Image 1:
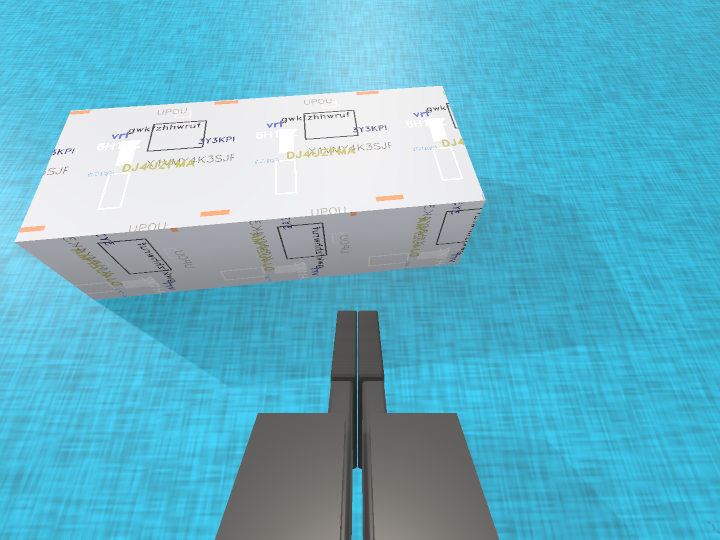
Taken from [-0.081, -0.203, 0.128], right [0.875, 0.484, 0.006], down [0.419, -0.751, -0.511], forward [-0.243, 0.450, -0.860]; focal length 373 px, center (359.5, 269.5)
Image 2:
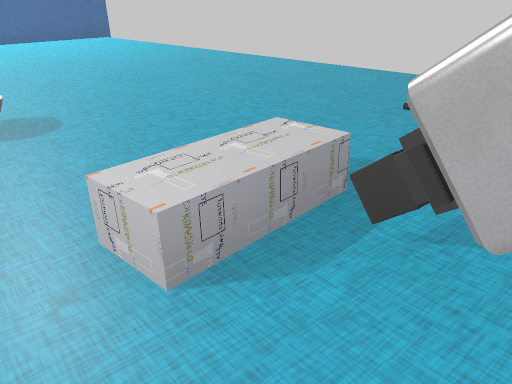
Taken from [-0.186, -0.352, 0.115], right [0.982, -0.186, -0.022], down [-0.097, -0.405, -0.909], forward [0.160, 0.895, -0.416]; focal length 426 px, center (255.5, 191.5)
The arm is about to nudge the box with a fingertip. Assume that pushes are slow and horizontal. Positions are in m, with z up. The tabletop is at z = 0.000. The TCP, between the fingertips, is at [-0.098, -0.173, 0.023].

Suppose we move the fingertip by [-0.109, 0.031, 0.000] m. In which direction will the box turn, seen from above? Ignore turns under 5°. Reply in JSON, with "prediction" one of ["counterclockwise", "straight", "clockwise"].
{"prediction": "clockwise"}
